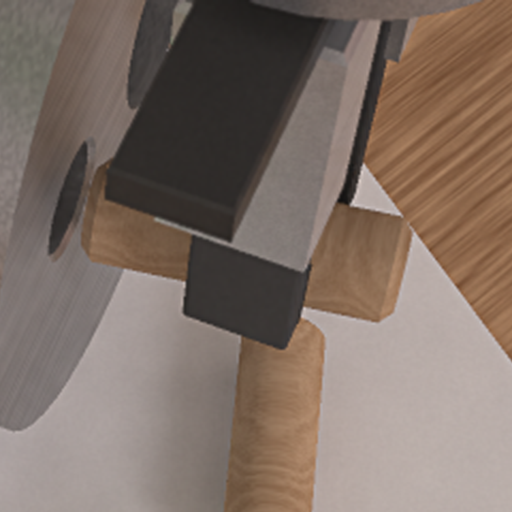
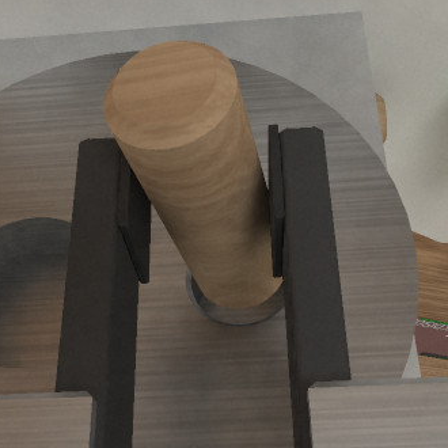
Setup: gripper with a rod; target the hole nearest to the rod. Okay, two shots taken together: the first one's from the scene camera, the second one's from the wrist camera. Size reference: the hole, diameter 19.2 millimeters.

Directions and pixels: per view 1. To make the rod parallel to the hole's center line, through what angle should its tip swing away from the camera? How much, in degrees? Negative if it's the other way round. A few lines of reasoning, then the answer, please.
If it were straight, the rod would be seen about 79° from end-on
It's seen about 83° from end-on
Its tail end leans 83 - 79 = 4° away from the camera, so its tip points toward the camera
=> 4
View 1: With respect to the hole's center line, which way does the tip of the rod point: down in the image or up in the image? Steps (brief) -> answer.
Tip at (90, 207)
50 mm back along its center line: (396, 271)
If it were straight, that would be at (386, 303)
The difference has a component of 33.4 px up in the image
At about 6.47 px/mm, that's 33.4 / 6.47 = 5.2 mm
Its tail end leans asin(5.2 / 50) = 6° that way, so its tip points down in the image
=> down
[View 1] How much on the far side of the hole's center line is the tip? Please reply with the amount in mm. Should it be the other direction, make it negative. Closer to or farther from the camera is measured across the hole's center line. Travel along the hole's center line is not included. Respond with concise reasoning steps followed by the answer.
View 1: tip at (90, 207), hole at (72, 200)
View 2: tip at (242, 271), hole at (239, 276)
Let g be the gap along the axis, d the offset away from view 1's camera, and s the offset downward in view 1
s ≈ 0.1 mm
In view 1 it looks 3.2 mm out along the axis: 0.98 g + 0.21 d = 3.2
In view 2 it looks 0.9 mm out along the axis: 0.46 g + 0.77 d + 0.44 s = 0.9
Solving: g = 3.5 mm, d = -1.0 mm
=> -1.0
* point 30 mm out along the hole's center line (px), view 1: (246, 256)
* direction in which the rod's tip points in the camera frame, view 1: [-0.97, -0.23, 0.12]
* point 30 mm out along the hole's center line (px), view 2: (227, 187)
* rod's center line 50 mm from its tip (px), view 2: (166, 87)
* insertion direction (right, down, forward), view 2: [0.08, 0.46, 0.89]
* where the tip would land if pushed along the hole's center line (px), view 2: (243, 279)
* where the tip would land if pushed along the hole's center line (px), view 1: (70, 200)
